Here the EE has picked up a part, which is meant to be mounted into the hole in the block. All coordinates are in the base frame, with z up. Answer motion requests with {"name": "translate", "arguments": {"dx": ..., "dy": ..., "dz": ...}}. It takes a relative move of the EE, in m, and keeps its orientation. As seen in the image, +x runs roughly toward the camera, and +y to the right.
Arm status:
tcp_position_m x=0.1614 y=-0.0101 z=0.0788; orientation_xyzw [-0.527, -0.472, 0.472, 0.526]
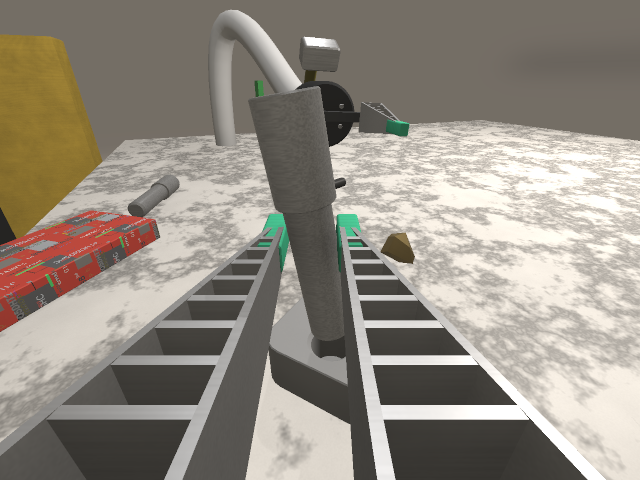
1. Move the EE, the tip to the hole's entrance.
{"name": "translate", "arguments": {"dx": 0.0001, "dy": 0.0001, "dz": -0.0077}}
